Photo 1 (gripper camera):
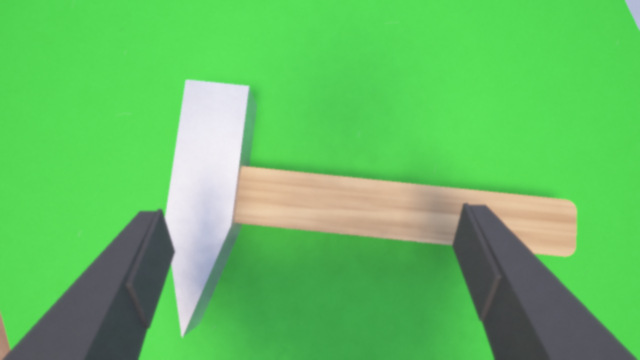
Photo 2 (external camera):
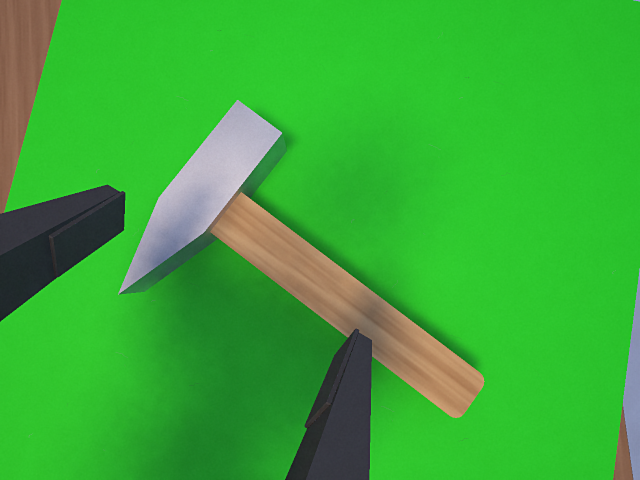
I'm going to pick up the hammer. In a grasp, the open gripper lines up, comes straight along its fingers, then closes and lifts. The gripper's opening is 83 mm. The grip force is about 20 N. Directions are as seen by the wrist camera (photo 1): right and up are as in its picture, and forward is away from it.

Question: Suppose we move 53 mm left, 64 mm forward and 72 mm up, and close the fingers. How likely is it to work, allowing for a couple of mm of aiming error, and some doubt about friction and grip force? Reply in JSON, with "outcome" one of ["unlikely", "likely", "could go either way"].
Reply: {"outcome": "unlikely"}

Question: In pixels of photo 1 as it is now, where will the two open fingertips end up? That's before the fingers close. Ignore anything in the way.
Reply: (98, 46) and (289, 44)
